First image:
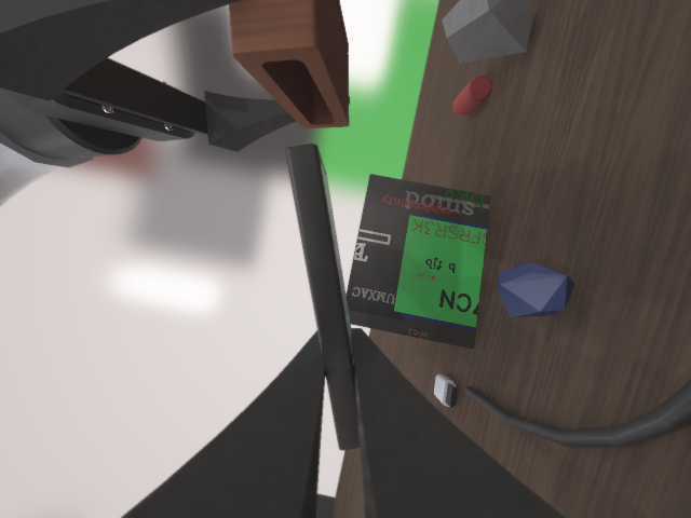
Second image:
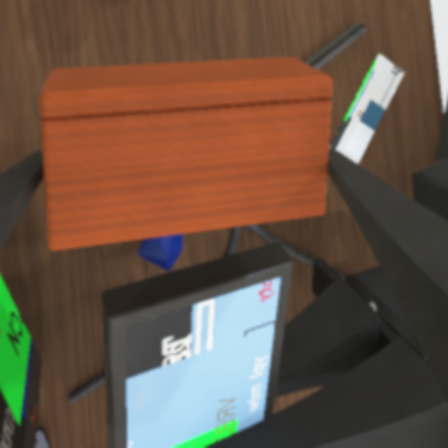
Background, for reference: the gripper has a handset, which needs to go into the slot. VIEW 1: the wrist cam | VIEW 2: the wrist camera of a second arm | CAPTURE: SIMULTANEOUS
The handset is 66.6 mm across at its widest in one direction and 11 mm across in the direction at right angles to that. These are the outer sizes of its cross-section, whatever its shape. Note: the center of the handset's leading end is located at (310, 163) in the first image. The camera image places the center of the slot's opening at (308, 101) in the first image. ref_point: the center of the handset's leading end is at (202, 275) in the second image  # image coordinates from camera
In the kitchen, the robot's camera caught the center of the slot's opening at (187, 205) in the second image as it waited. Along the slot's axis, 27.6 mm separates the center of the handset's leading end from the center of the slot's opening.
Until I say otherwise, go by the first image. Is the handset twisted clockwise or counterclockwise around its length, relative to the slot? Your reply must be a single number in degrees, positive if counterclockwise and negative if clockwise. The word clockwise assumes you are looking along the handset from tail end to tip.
-9

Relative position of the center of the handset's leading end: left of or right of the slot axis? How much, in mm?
0 mm

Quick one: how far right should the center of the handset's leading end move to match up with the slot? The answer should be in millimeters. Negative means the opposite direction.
0

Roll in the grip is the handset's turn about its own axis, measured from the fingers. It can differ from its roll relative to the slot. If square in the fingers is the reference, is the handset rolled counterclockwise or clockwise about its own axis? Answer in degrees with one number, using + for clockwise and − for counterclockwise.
0

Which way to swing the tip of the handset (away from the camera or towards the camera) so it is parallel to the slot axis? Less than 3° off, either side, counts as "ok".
ok

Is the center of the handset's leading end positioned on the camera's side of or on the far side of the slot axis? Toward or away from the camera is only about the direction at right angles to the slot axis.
Camera's side

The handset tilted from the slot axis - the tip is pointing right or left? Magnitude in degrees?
Left, 8°

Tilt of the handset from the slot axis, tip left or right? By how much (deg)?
Left, 8°

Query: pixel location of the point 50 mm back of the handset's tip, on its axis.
(328, 271)

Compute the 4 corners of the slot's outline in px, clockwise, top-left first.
(258, 62), (302, 58), (337, 124), (311, 125)

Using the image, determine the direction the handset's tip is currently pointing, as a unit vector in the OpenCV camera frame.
[-0.15, -0.98, -0.16]

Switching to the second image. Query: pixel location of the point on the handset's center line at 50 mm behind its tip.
(197, 378)

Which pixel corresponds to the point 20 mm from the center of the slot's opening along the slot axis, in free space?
(187, 261)

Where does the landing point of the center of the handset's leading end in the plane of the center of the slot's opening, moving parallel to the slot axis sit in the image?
(202, 200)

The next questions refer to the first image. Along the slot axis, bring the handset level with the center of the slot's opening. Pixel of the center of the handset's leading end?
(308, 96)

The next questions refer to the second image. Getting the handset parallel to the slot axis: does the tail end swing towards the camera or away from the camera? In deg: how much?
Towards, 8°

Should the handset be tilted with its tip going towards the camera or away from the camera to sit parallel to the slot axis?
Away
